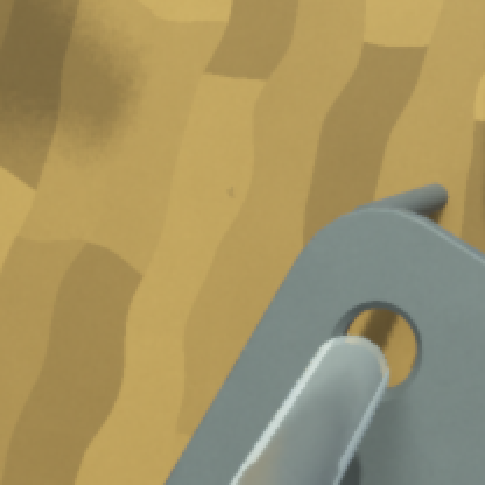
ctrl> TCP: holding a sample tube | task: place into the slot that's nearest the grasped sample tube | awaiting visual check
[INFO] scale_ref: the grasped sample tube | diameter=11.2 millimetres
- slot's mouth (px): [375, 351]
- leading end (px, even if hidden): [351, 372]
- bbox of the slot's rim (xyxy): [337, 310, 413, 393]
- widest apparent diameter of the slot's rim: 84 px
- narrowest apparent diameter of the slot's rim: 77 px
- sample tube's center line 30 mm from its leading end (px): [294, 469]
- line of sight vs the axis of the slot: 19 degrees
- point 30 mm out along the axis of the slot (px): [307, 395]
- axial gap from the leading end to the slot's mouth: 10.2 mm
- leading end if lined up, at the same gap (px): [354, 365]
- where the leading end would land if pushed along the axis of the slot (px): [372, 358]
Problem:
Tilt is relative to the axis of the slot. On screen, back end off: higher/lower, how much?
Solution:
Lower, 11°
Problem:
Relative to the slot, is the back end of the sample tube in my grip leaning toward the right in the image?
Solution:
Yes
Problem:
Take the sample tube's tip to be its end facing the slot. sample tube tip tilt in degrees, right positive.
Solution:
-5
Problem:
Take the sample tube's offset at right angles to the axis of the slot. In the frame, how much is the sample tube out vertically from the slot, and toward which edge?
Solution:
0.9 mm, toward the bottom edge
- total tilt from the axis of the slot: 12 degrees
